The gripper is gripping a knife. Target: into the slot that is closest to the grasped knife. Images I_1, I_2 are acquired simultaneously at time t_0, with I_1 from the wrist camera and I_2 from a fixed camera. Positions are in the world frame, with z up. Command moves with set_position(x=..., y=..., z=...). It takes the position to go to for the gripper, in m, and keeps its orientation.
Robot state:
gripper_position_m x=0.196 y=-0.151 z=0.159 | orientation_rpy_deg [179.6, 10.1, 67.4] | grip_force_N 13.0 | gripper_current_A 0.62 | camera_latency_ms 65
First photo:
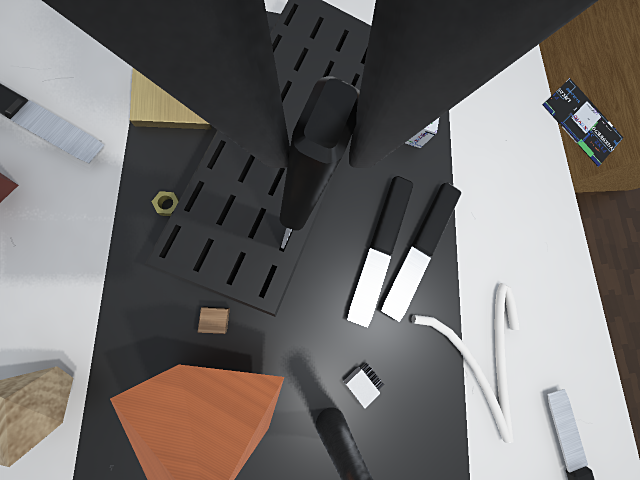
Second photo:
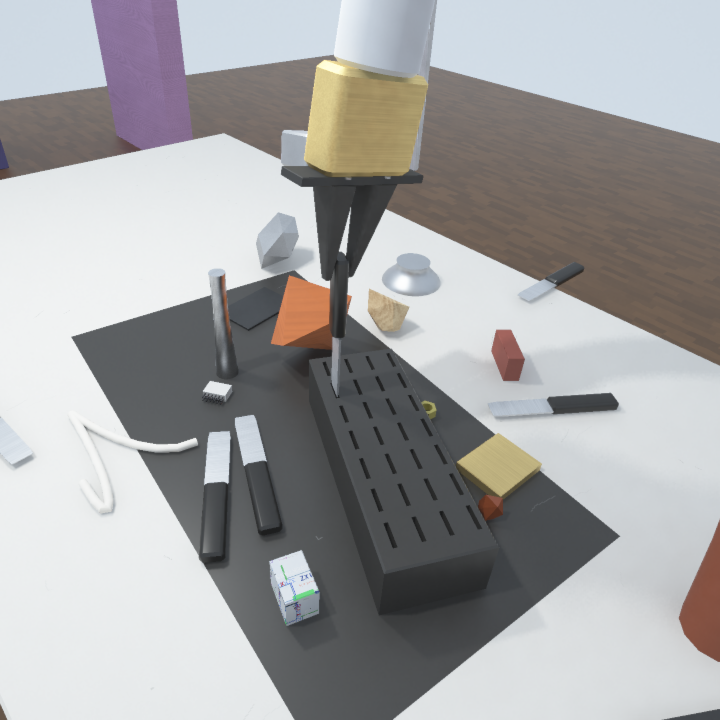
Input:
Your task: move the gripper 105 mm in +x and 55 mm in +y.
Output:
set_position(x=0.301, y=-0.096, z=0.159)
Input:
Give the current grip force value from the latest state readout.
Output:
13.0 N
